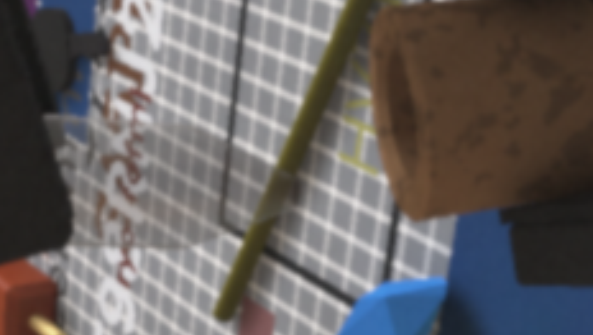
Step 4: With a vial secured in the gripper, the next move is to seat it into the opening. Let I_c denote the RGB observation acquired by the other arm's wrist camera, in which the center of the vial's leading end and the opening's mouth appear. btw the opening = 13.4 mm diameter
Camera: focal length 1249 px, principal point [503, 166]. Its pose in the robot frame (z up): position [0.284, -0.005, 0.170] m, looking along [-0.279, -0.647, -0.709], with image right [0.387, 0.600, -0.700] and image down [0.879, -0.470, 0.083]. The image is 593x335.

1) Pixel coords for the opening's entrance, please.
[395, 115]

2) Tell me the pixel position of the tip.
[296, 193]

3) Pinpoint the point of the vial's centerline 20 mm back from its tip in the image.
[93, 182]

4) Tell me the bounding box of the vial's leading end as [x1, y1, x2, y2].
[292, 178, 300, 207]

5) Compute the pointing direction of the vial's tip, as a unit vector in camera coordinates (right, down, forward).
[0.92, 0.06, 0.40]

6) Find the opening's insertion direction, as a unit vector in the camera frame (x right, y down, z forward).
[0.94, -0.15, 0.31]

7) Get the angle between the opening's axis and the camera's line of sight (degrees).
77°

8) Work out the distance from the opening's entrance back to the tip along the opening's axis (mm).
9 mm

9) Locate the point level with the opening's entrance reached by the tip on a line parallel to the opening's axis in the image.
[382, 179]

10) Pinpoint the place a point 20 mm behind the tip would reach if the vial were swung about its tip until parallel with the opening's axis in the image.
[94, 224]

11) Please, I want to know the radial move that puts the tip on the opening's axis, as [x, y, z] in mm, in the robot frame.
[-2.0, 10.6, 4.8]

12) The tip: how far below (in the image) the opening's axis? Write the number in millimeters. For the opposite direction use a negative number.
+6

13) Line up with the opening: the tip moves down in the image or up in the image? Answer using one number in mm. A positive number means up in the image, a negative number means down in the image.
+6

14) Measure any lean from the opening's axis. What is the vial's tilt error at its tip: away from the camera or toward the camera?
The tip is off by 6° away from the camera.

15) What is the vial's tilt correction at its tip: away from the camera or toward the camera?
The tip needs 6° toward the camera.

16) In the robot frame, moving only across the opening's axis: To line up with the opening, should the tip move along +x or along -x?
-x

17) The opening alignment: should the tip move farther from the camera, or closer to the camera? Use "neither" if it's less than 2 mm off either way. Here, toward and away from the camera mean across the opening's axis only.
Closer

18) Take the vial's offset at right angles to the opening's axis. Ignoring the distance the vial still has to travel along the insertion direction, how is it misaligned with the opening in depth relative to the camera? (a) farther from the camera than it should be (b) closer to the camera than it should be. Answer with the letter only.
a

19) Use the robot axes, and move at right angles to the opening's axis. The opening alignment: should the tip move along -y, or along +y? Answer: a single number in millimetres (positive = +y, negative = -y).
+11
